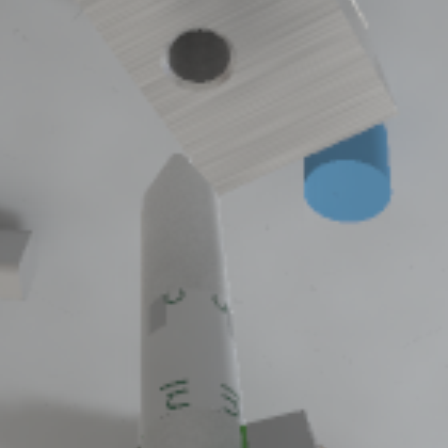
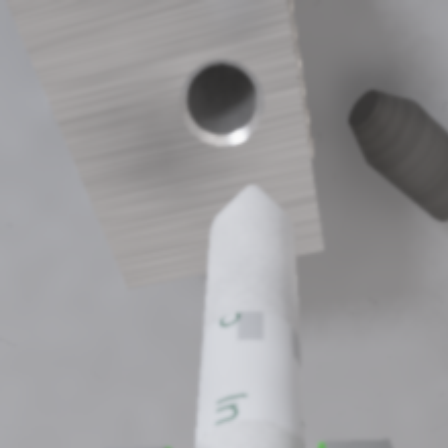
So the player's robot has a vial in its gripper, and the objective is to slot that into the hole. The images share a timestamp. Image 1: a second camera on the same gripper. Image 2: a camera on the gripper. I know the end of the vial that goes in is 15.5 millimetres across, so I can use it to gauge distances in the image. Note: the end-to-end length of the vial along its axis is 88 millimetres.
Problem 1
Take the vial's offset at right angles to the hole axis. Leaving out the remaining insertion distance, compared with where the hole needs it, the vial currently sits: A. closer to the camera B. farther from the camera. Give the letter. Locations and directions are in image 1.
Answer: B

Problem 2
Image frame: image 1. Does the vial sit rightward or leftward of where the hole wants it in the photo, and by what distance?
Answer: Leftward, 5.4 mm

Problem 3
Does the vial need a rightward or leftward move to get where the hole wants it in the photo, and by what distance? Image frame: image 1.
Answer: Rightward, 5.4 mm

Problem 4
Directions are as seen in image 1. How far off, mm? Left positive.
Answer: 5.4 mm

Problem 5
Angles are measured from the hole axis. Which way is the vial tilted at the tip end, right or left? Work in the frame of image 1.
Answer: Left

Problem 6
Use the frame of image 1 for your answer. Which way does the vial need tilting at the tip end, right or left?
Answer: Right
